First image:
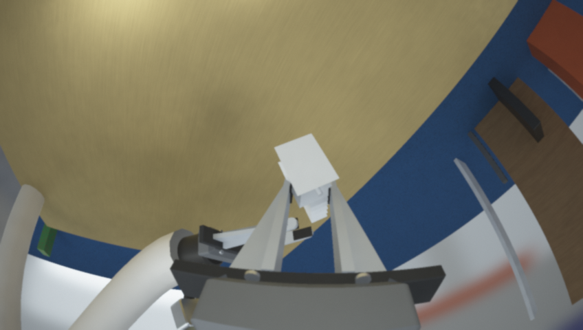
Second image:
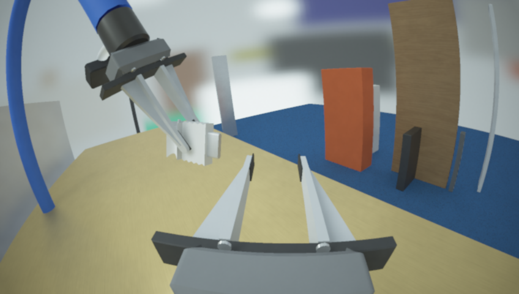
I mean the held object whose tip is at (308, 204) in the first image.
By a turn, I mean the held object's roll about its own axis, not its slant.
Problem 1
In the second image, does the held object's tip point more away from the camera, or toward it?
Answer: Toward

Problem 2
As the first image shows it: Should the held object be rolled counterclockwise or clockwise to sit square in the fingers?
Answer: Clockwise
